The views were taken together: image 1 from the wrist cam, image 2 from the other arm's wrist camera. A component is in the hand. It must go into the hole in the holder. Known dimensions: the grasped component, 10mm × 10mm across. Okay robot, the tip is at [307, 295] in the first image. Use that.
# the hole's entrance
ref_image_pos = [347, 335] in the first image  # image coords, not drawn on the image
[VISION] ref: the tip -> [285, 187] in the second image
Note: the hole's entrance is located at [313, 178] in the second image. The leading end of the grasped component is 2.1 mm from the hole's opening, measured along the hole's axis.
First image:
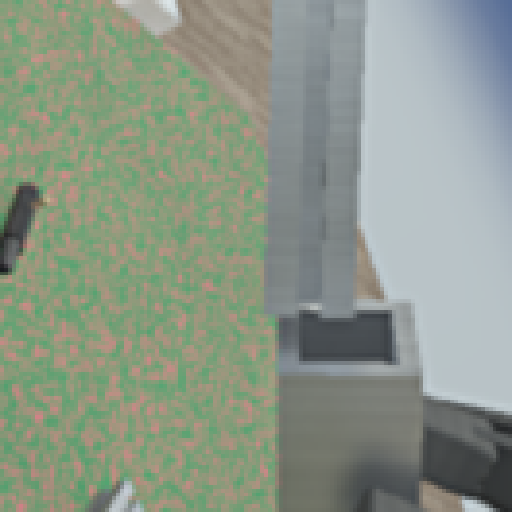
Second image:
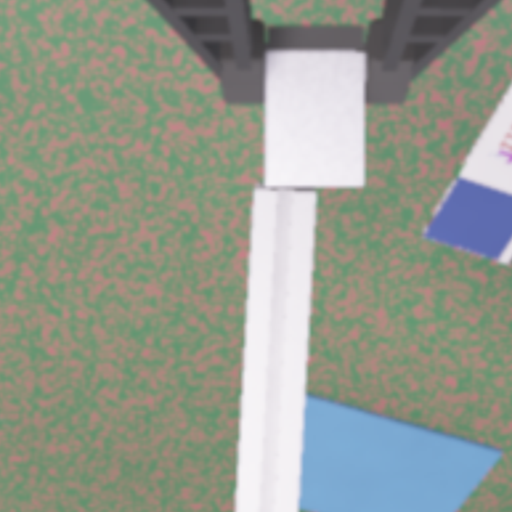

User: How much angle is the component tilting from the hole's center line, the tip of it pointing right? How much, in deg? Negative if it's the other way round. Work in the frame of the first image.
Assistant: -1.5

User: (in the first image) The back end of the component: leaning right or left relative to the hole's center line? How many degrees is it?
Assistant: right, 1.5°

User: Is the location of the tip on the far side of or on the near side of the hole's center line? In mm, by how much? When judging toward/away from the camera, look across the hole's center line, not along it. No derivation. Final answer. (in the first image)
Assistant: far side, 4.5 mm

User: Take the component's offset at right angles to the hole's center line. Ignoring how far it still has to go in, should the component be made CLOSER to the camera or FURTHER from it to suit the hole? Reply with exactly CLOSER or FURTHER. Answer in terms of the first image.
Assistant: CLOSER

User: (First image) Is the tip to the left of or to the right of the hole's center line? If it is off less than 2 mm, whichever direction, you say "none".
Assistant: left

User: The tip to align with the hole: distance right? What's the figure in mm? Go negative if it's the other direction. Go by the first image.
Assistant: 4.5

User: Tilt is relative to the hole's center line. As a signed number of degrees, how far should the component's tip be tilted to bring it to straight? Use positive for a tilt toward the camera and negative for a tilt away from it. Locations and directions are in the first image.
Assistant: -3.1°

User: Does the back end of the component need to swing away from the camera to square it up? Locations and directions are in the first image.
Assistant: No

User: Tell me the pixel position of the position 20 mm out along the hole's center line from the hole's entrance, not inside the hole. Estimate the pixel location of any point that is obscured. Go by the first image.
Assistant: [349, 165]

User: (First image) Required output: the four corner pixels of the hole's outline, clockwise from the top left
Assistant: [298, 309], [392, 310], [399, 363], [299, 362]

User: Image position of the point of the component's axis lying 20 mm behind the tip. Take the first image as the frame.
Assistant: [313, 125]

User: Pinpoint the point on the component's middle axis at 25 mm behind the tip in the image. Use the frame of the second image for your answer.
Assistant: [277, 333]

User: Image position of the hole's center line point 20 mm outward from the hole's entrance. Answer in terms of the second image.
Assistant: [312, 298]

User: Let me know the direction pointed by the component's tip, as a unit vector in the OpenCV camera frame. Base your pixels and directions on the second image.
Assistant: [0.06, -1.00, -0.04]

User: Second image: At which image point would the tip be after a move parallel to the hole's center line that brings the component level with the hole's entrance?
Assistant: [285, 175]

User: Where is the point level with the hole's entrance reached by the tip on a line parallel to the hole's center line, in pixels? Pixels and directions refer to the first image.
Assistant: [307, 312]

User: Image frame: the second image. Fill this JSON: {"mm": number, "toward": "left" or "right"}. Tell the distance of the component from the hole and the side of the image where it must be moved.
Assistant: {"mm": 4.7, "toward": "right"}

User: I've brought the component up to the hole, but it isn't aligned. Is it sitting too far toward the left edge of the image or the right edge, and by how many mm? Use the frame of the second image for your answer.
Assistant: The left edge, 4.7 mm
